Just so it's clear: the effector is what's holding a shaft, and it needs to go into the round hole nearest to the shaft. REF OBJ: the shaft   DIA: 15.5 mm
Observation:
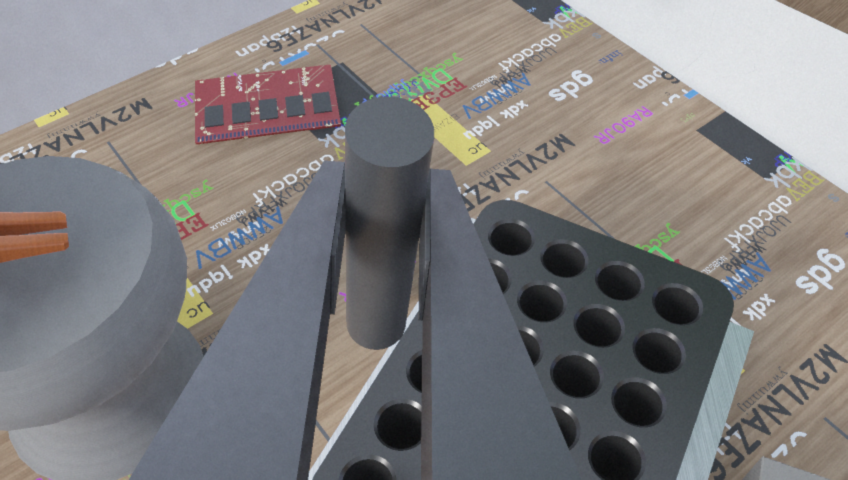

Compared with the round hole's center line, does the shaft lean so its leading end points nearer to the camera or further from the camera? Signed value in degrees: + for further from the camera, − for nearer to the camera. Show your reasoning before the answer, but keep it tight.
Leading end at (376, 322)
50 mm back along its center line: (383, 219)
If it were straight, that would be at (364, 194)
The difference has a component of 24.3 px nearer to the camera
At about 3.71 px/mm, that's 24.3 / 3.71 = 6.5 mm
Its tail end leans asin(6.5 / 50) = 7° that way, so its leading end points further from the camera
Answer: 7
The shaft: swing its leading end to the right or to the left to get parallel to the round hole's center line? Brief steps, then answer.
Leading end at (376, 322)
50 mm back along its center line: (383, 219)
If it were straight, that would be at (364, 194)
The difference has a component of 17.6 px to the right
At about 4.88 px/mm, that's 17.6 / 4.88 = 3.6 mm
Its tail end leans asin(3.6 / 50) = 4° that way, so its leading end points to the left
Answer: Right
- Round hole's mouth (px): (401, 424)
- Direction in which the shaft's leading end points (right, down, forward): [-0.08, 0.51, 0.86]
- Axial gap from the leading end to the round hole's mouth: 64.2 mm
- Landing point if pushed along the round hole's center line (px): (386, 427)
